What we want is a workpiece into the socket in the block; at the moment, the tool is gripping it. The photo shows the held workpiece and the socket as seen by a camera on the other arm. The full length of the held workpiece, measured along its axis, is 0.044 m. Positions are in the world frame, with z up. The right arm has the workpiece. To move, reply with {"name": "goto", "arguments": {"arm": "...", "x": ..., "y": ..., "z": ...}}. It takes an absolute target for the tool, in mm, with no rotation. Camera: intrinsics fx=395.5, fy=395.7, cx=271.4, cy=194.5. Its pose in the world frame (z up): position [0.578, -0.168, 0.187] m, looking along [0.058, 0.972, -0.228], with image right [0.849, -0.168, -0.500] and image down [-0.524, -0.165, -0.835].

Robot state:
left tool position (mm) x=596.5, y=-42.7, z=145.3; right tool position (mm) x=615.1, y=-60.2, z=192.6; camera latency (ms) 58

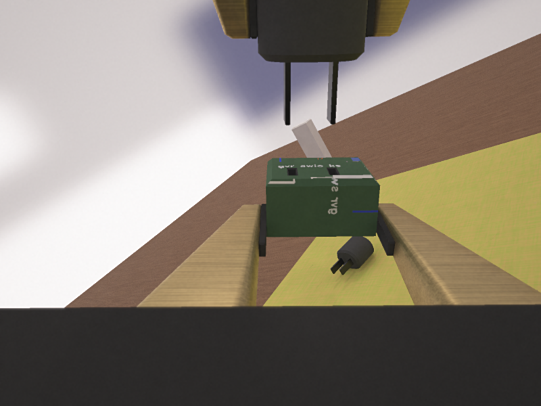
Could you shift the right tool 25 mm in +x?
{"name": "goto", "arguments": {"arm": "right", "x": 640.1, "y": -60.2, "z": 192.6}}

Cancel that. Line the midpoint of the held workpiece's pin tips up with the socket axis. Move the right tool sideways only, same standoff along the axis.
{"name": "goto", "arguments": {"arm": "right", "x": 617.8, "y": -55.9, "z": 192.1}}

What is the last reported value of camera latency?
58 ms
